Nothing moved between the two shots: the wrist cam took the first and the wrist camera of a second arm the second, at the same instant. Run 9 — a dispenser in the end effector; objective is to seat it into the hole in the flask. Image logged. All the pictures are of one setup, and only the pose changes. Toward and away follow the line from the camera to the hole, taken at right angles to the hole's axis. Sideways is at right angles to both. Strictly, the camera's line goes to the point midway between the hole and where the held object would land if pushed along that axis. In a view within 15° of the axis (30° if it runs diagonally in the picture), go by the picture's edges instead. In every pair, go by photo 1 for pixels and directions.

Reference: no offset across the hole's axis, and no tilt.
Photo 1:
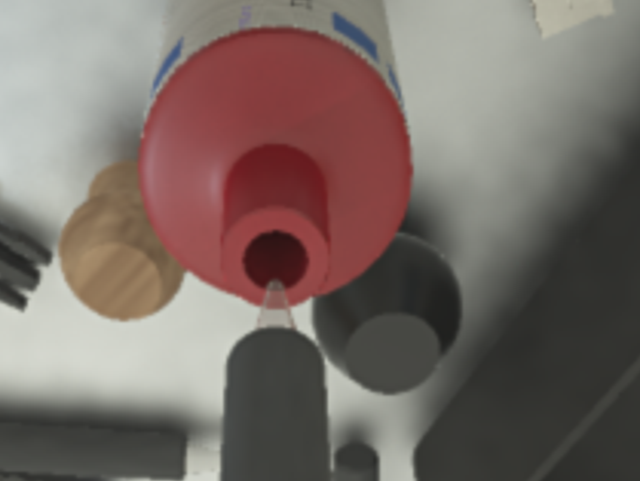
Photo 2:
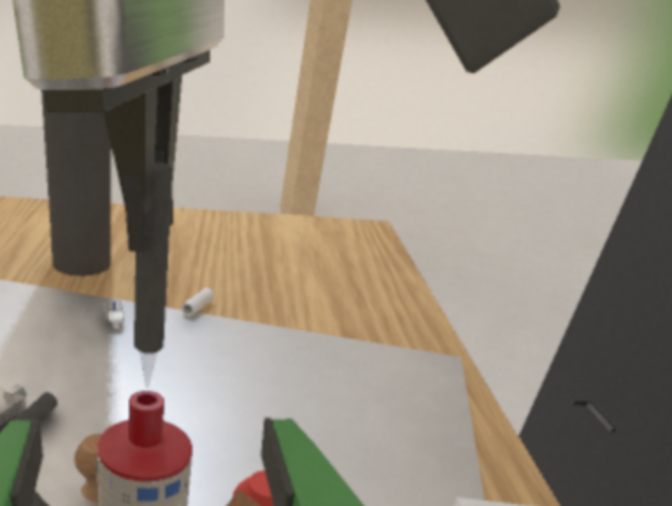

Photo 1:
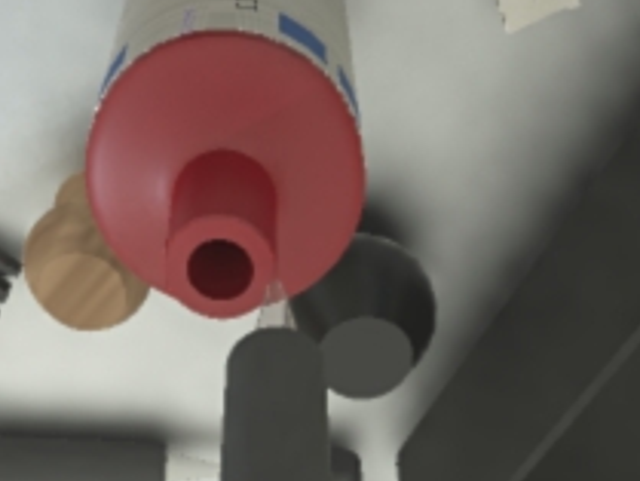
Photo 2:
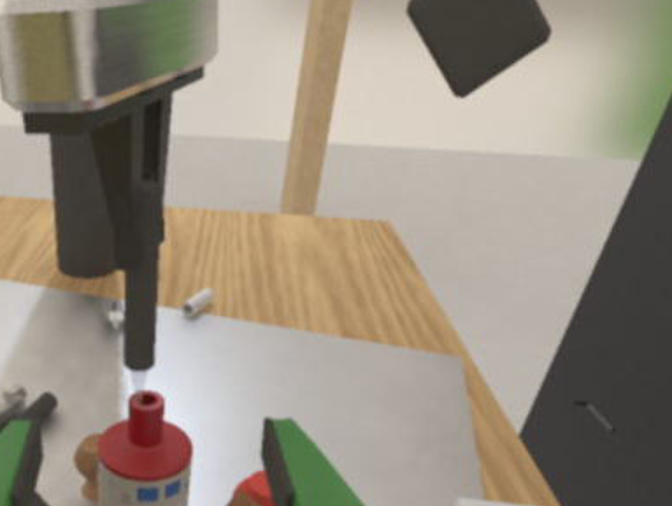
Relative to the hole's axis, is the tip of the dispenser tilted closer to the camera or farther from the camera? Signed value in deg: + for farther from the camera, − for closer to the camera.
0.0

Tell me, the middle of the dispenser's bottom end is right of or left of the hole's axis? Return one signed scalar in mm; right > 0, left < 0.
+8.1

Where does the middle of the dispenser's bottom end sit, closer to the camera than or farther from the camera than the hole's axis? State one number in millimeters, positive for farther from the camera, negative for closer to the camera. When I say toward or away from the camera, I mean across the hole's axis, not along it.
+0.7
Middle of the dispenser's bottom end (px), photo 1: x=275, y=285
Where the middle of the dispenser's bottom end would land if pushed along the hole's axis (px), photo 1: x=275, y=277

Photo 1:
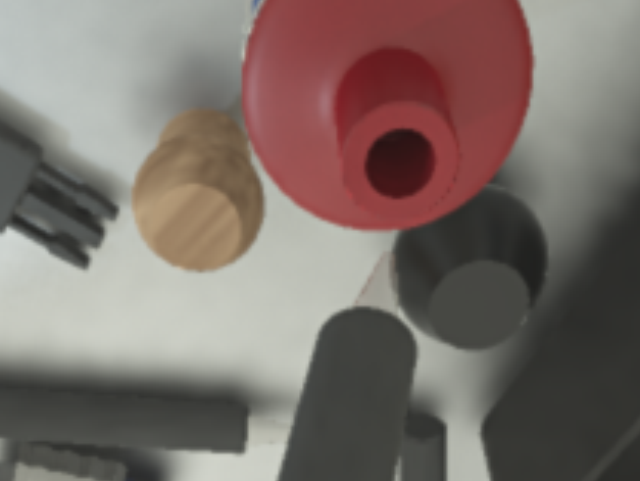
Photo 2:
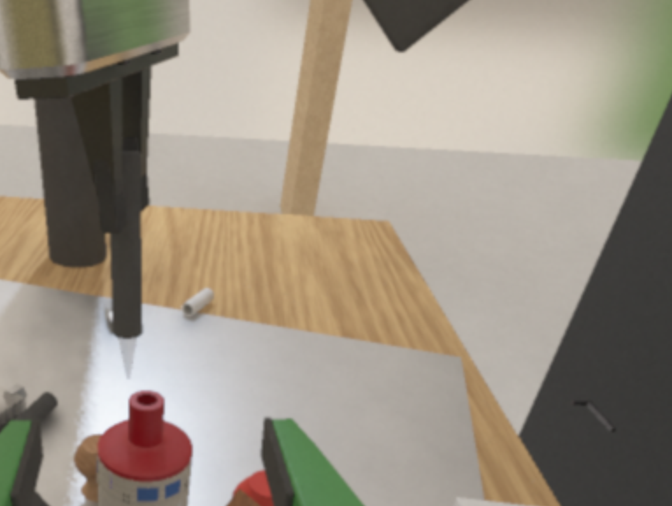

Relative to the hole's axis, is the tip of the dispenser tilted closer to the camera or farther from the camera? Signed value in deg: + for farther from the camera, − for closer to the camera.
-3.4

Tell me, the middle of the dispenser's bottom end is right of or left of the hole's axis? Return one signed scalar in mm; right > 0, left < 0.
-3.7

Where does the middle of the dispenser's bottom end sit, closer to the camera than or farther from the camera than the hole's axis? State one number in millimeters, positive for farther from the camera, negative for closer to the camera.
+8.9
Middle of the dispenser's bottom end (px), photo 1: x=388, y=255
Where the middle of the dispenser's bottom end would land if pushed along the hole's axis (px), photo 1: x=384, y=229

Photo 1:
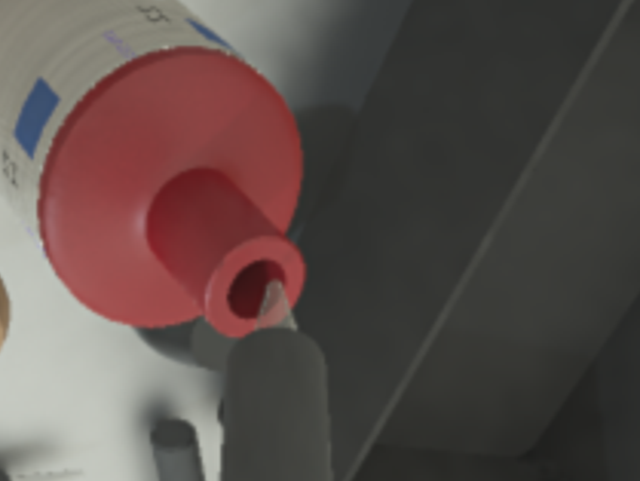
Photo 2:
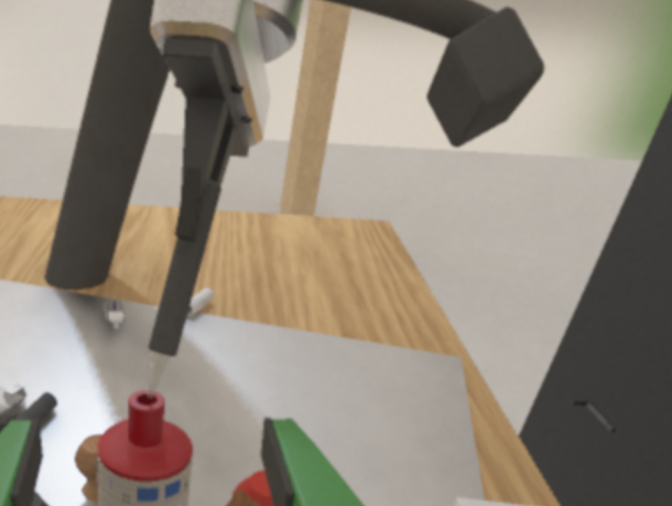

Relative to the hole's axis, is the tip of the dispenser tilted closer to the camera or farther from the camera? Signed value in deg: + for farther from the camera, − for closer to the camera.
+21.3

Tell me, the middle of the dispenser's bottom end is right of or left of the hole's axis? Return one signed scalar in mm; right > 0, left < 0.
+2.4

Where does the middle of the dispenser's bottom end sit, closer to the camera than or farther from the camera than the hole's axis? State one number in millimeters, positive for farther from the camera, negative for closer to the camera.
-0.7
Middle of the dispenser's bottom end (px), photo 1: x=275, y=285
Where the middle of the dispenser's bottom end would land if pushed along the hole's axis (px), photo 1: x=266, y=275
